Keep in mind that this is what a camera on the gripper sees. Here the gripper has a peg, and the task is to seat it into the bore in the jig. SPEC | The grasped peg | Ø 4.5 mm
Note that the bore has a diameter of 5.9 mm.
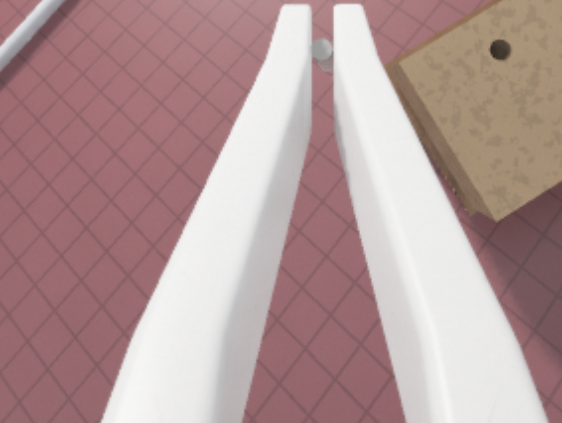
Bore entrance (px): x=500, y=50
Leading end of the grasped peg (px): x=327, y=62
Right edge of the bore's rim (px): x=511, y=49
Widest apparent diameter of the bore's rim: 22 px
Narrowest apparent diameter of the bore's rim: 21 px
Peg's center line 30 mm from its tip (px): x=322, y=52
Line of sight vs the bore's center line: 15.0 deg
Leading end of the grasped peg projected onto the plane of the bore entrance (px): x=327, y=65
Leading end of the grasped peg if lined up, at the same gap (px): x=511, y=46
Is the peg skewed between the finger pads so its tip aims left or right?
Right
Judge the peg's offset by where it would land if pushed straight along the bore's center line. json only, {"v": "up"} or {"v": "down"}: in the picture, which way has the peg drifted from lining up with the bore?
{"v": "down"}
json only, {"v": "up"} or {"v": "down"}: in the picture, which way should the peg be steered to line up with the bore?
{"v": "up"}
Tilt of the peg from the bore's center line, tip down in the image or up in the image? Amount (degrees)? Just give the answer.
Down, 0.2 deg
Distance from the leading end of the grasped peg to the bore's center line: 47.6 mm
